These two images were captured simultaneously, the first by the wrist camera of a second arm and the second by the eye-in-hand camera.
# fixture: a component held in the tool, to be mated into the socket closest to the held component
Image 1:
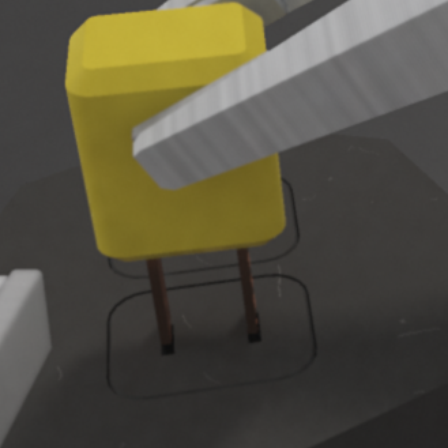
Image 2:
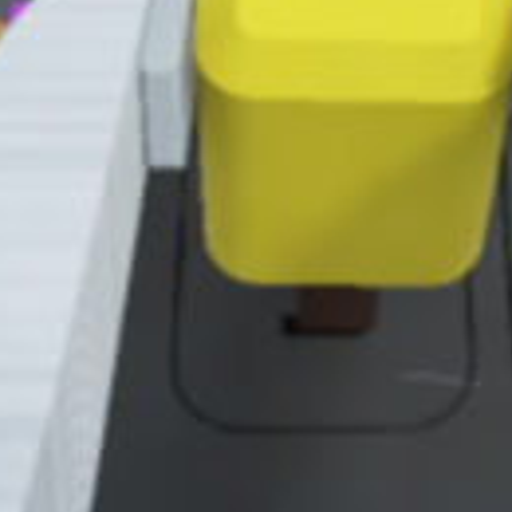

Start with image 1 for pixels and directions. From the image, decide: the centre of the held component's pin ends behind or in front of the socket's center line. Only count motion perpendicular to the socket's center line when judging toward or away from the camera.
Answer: behind
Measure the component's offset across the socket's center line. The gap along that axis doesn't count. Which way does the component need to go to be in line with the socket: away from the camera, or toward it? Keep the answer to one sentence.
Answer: It needs to go toward the camera.
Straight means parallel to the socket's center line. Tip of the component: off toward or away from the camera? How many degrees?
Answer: Toward, 2.0°
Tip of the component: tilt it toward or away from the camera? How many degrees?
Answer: Away, 2.0°
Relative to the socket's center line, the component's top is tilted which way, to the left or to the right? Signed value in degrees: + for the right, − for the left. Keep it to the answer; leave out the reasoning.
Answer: 0.7
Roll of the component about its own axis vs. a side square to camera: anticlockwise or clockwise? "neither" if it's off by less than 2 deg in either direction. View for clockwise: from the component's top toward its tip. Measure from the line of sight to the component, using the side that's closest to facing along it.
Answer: clockwise
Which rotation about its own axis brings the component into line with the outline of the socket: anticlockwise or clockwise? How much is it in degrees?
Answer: 0.7 deg anticlockwise
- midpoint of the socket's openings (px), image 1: [210, 333]
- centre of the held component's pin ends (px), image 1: [209, 327]
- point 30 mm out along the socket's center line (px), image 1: [182, 169]
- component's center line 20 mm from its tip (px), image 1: [192, 217]
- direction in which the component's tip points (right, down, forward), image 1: [0.02, 0.83, 0.56]
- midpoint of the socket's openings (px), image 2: [322, 252]
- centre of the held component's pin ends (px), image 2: [336, 250]
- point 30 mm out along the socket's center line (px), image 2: [317, 61]
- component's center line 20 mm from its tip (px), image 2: [344, 131]
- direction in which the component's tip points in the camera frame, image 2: [-0.04, 0.63, 0.77]
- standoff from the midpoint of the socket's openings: 0.3 mm
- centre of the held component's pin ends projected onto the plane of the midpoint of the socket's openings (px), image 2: [336, 251]
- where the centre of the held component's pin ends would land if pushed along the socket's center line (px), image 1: [209, 329]
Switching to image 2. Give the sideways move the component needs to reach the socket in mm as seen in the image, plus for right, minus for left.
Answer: -1.1 mm
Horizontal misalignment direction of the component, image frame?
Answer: right
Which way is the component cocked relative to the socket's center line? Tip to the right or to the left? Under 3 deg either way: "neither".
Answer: neither
